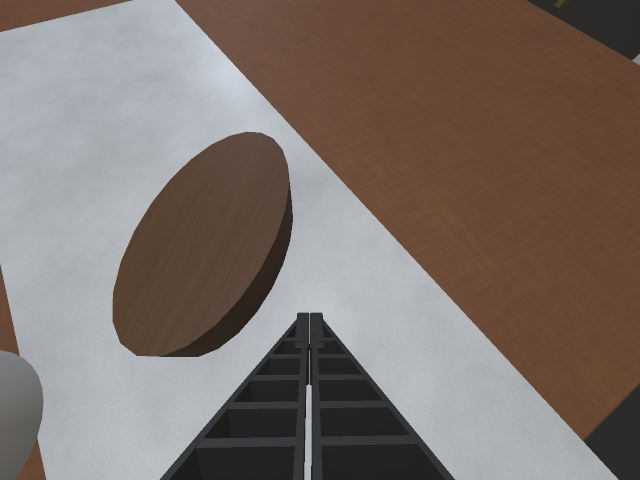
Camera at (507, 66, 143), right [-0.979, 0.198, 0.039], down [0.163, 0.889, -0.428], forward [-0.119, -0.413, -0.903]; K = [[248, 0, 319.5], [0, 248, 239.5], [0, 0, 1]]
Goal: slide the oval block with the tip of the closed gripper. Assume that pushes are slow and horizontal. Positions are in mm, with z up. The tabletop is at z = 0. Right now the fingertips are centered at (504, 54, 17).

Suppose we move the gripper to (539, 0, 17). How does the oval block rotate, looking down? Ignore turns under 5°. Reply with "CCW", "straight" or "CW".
straight

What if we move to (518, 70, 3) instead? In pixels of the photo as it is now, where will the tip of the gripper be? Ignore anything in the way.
(289, 371)

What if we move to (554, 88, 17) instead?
(201, 443)

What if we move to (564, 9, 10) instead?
(188, 269)
